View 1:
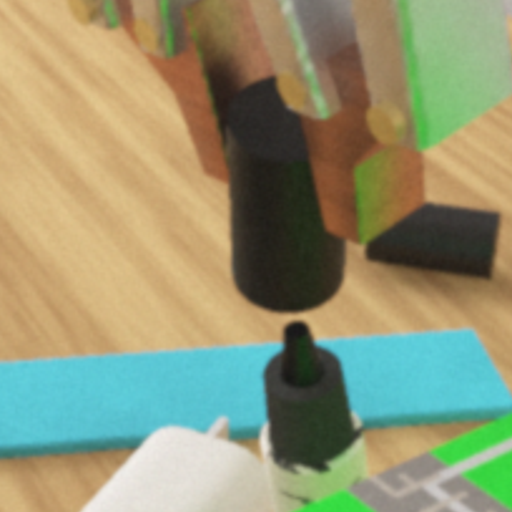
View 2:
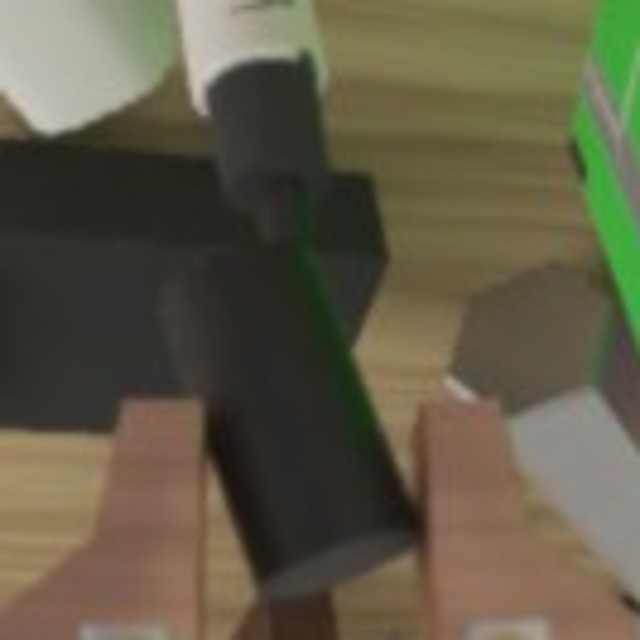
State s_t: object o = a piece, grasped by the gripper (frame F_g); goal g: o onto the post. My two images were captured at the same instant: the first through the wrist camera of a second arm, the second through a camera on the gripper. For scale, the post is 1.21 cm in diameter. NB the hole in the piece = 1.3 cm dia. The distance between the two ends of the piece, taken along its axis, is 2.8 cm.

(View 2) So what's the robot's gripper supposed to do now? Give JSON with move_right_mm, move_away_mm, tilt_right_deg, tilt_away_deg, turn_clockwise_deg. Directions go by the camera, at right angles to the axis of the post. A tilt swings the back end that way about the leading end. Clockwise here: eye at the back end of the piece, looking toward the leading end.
{"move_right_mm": 5.6, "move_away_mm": 4.8, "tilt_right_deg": -10, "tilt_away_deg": -1, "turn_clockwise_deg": 0}

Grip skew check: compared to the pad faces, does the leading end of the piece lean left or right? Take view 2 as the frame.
Left
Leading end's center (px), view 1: (288, 271)
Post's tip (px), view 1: (296, 329)
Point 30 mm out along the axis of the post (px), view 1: (269, 147)
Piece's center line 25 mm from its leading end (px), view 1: (289, 136)
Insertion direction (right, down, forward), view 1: [0.13, 0.74, 0.66]
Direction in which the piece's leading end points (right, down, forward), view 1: [0.02, 0.65, 0.76]
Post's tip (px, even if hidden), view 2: (292, 259)
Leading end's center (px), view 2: (236, 282)
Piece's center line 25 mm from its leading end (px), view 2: (329, 531)
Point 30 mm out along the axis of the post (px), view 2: (347, 558)
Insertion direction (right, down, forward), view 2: [-0.15, -0.84, 0.52]
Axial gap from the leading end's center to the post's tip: 4 mm
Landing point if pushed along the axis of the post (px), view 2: (230, 246)
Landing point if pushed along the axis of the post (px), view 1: (291, 292)

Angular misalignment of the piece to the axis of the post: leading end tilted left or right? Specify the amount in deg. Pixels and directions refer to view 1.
Left, 6°
